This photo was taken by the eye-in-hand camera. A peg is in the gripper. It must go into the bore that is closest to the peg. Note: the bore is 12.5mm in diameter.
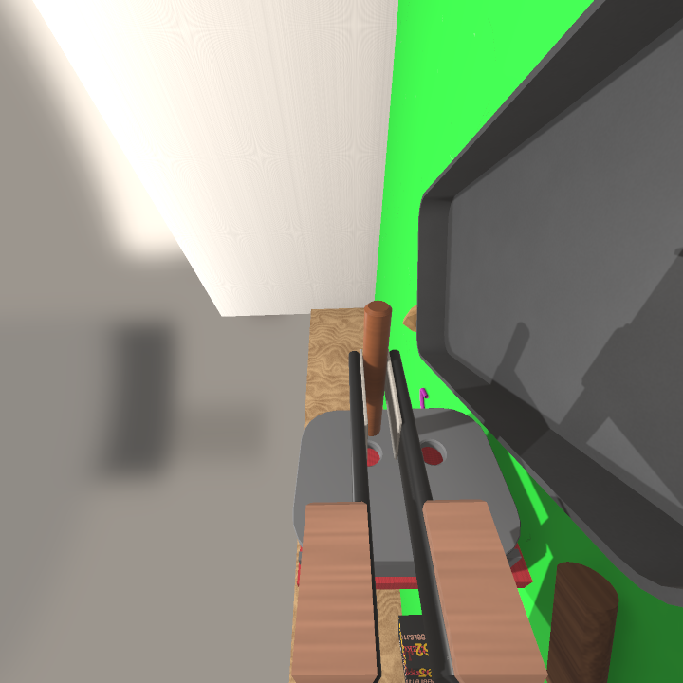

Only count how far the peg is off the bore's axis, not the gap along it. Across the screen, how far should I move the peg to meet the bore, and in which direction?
1.0 mm to the left
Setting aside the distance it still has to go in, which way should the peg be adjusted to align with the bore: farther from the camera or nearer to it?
Nearer
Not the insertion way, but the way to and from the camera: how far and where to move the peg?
8.3 mm closer to the camera
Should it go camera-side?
Yes.
